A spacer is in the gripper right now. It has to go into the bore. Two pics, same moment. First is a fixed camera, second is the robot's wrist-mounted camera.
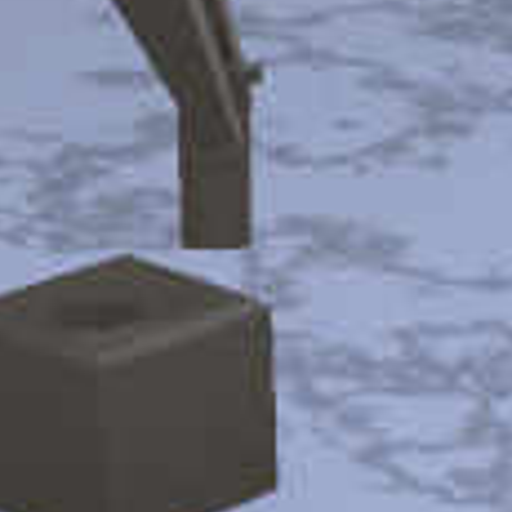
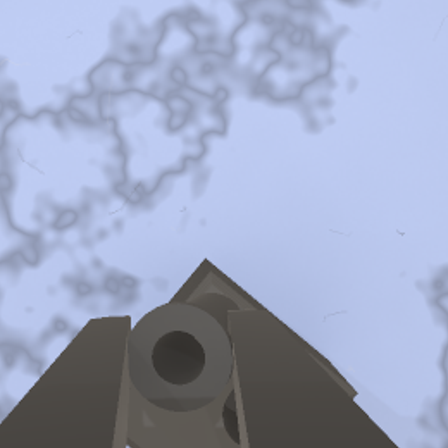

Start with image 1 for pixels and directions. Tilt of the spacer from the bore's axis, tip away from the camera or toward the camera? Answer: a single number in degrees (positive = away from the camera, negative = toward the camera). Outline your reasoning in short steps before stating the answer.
Tip at [216, 245]
10 mm back along its center line: [215, 178]
If it were straight, that would be at [213, 181]
The difference has a component of 4.4 px away from the camera
At about 2.18 px/mm, that's 4.4 / 2.18 = 2.0 mm
Its tail end leans asin(2.0 / 10) = 12° that way, so its tip points toward the camera
So: -12
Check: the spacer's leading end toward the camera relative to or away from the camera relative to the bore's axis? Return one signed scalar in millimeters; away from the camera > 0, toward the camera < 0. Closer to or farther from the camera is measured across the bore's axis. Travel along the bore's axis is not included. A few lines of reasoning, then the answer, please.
Image 1: tip at [216, 245], bore at [96, 315]
Image 2: tip at [212, 325], bore at [258, 414]
Let g be the gap along the axis, d the offset away from image 1's camera, and s the offset to the right in image 1
s ≈ 17.7 mm
In image 1 it looks 9.5 mm out along the axis: 0.93 g + 0.36 d - 0.01 s = 9.5
In image 2 it looks -2.1 mm across the axis (right is positive): -0.98 d + 0.17 s = -2.1
Solving: g = 8.4 mm, d = 5.2 mm
So: +5.2
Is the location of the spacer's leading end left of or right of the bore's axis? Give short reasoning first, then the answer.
Tip at [216, 245], bore at [96, 315]
Gap along the axis ≈ 8.2 mm
Pushed straight in, it lands at [218, 296]
Its miss has a component of 122.6 px right
Scale that way ≈ 6.94 px/mm
Offset = 122.6 / 6.94 = 17.7 mm
So: right
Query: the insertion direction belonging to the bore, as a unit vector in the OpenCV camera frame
[-0.04, 0.93, 0.35]
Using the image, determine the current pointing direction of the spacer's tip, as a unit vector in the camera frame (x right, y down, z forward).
[-0.02, 0.99, 0.16]
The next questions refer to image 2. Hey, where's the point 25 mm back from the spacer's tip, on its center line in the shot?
[180, 355]
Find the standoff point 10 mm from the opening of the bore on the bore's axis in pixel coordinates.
[264, 430]
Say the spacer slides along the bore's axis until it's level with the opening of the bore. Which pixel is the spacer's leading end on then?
[210, 317]
